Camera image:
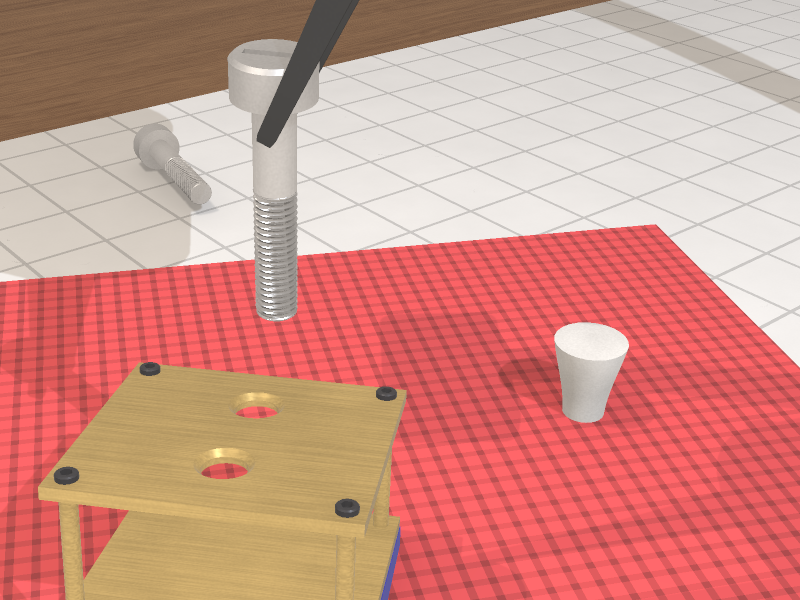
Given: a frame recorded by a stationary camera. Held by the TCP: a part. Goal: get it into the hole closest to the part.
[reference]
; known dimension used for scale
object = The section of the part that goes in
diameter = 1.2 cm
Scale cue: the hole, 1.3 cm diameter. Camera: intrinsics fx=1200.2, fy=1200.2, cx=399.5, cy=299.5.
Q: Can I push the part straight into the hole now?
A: No. Swing the part's rear end 10° to the far side, pivoting on its tip. Shift the part 6 mm left and 4 mm to the far side. Then slide it straight in.
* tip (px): [276, 310]
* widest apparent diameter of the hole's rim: 44 px
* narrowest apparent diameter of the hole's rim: 20 px
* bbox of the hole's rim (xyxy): [234, 395, 278, 415]
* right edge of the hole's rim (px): [278, 404]
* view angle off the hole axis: 63°
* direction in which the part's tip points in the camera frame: [-0.05, 0.84, 0.54]
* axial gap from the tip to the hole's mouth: 32 mm
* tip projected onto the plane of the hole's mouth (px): [276, 411]
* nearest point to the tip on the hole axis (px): [256, 305]
